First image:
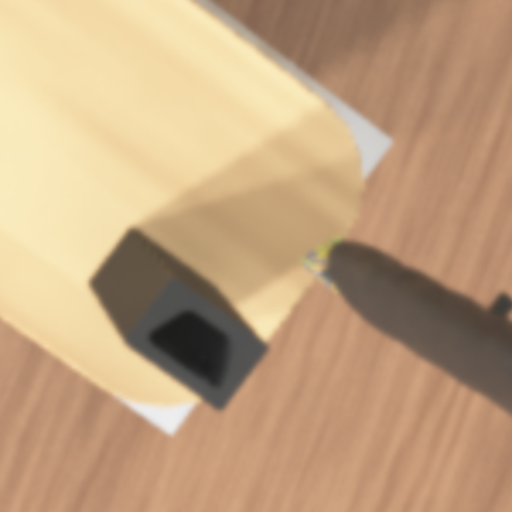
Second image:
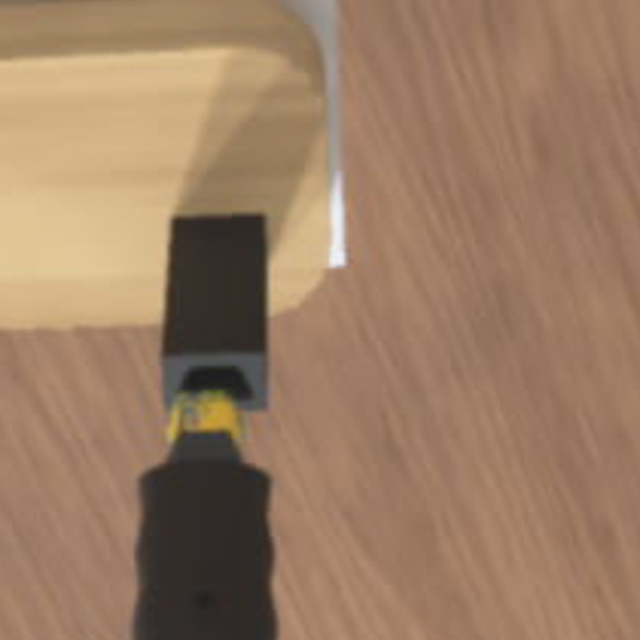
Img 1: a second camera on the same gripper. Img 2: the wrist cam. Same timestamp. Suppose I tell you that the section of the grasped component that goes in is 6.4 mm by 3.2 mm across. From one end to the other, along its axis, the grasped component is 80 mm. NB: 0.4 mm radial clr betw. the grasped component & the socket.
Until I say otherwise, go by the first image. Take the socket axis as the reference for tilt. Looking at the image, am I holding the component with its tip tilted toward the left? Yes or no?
Yes
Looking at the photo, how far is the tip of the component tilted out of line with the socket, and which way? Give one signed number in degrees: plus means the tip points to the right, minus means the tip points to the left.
-3.0°
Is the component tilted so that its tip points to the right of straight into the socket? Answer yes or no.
no
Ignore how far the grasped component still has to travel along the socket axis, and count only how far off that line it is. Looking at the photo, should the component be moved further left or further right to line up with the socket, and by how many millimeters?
Further left, 7.6 mm
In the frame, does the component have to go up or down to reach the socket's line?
It has to go down in the frame.
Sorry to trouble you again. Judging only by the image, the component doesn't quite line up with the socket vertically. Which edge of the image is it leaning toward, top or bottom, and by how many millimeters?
Top, 9.2 mm
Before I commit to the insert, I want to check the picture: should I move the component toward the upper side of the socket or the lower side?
Move it toward the lower side in the picture.
